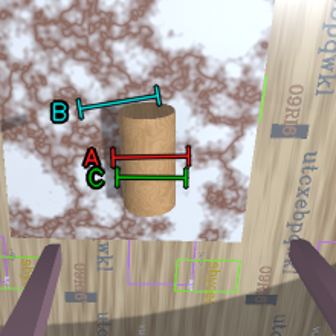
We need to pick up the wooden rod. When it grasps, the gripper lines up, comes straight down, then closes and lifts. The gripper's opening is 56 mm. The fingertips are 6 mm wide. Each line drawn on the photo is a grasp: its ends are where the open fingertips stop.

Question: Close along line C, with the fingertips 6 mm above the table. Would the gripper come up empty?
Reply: No.
